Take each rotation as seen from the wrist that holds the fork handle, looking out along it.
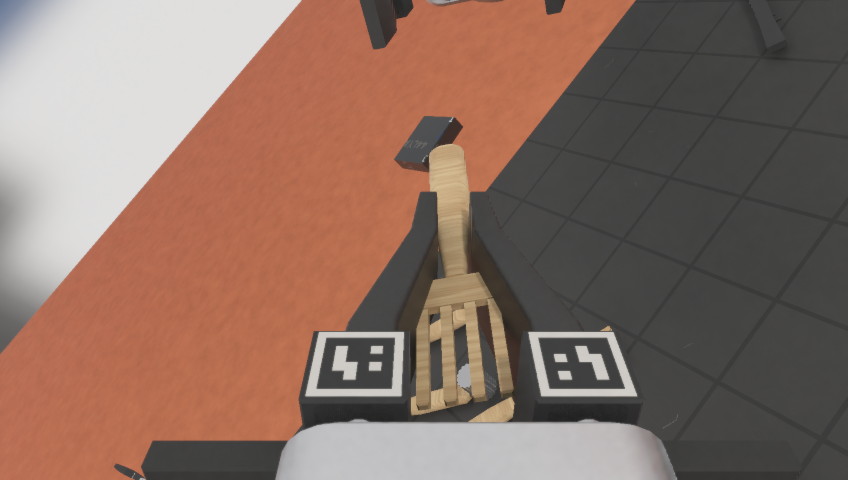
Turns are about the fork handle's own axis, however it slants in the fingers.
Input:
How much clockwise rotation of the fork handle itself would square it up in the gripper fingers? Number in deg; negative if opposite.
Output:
12
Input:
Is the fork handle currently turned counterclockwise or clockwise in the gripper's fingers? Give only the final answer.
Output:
counterclockwise
